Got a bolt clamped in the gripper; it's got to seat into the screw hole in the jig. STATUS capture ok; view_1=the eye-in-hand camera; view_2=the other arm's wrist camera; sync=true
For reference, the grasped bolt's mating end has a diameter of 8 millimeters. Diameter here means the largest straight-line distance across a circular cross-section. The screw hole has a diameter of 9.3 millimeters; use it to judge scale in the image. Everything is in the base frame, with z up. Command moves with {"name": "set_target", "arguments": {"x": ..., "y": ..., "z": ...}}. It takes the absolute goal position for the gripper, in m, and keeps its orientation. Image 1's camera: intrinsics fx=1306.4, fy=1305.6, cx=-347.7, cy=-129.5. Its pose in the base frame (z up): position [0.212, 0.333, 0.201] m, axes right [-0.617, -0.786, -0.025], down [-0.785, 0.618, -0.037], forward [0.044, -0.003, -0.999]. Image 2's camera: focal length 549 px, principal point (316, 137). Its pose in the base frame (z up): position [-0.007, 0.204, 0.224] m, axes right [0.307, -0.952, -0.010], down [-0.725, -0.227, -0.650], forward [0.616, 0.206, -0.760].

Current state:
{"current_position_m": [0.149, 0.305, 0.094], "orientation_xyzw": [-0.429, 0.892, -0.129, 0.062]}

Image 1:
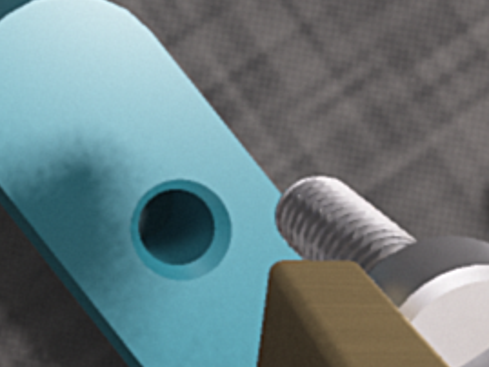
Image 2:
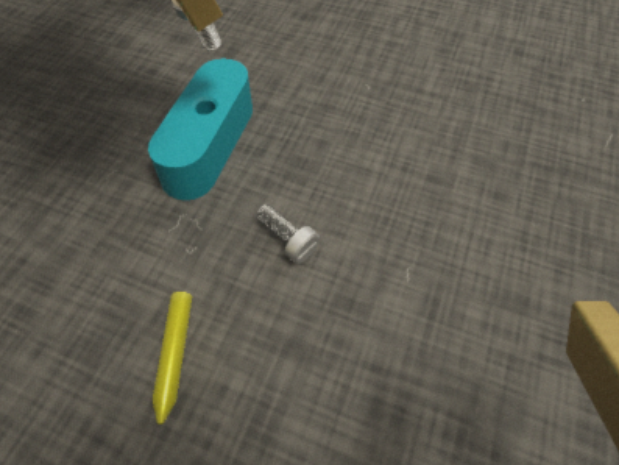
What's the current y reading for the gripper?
0.305 m
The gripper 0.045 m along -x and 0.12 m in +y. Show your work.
Now at [0.149, 0.305, 0.094]
Move by [-0.045, 0.120, 0.000]
x: 0.149 - 0.045 = 0.104
y: 0.305 + 0.120 = 0.425
z: 0.094 + 0.000 = 0.094
Answer: {"name": "set_target", "arguments": {"x": 0.104, "y": 0.425, "z": 0.094}}
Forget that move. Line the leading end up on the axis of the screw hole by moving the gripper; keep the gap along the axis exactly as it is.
{"name": "set_target", "arguments": {"x": 0.142, "y": 0.311, "z": 0.094}}
